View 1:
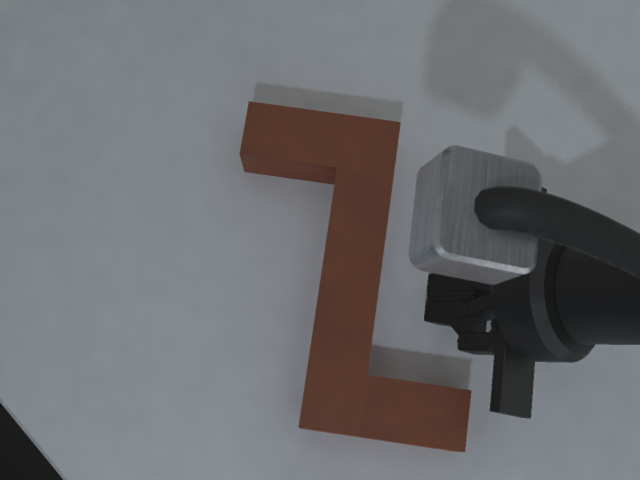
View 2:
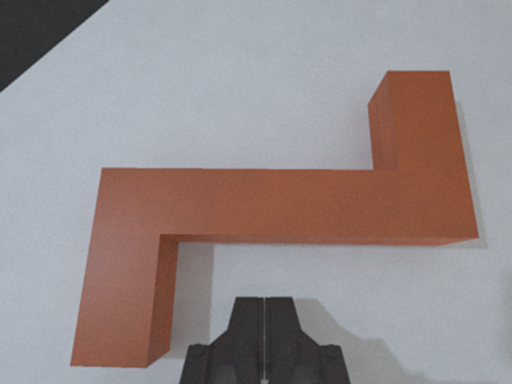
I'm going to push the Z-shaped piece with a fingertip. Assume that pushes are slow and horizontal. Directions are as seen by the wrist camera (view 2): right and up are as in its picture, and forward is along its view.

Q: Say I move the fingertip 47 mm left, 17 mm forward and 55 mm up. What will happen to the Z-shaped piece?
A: It slides, and turns clockwise by about 25° (seen from above).

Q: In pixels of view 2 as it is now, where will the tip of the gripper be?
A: (164, 175)
